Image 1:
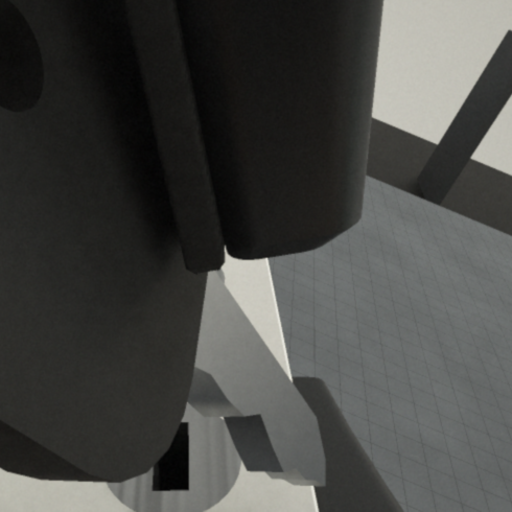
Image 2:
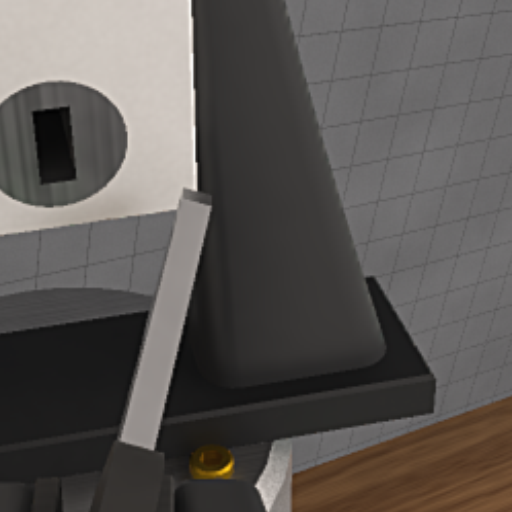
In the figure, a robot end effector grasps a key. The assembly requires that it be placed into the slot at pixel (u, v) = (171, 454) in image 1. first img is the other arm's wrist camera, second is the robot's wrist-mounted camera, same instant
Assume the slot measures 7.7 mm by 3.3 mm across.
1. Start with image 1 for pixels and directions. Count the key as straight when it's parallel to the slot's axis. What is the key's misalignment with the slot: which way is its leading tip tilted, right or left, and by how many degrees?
Right, 21 degrees
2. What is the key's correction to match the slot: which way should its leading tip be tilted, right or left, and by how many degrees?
Left, 21 degrees
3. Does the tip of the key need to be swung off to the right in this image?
No.
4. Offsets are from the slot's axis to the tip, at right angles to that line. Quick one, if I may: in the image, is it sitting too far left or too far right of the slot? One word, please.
right
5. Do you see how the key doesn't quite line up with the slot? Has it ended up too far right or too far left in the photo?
It's ended up too far right.
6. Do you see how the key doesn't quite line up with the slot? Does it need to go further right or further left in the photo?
It needs to go further left.
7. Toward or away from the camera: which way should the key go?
Away from the camera
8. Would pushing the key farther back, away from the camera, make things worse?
No
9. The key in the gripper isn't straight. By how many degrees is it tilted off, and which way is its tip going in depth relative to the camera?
20°, tip away from the camera
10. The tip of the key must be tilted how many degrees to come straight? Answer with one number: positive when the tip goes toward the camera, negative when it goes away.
+20°
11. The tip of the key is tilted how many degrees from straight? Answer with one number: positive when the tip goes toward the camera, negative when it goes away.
-20°
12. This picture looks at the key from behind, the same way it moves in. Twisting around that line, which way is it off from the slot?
Clockwise.
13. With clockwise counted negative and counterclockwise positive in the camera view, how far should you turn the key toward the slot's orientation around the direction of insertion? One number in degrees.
+13°
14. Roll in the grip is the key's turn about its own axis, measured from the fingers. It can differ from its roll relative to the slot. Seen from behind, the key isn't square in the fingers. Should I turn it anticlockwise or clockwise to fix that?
anticlockwise
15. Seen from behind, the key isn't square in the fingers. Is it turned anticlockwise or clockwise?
clockwise
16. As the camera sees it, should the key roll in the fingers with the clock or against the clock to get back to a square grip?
against the clock
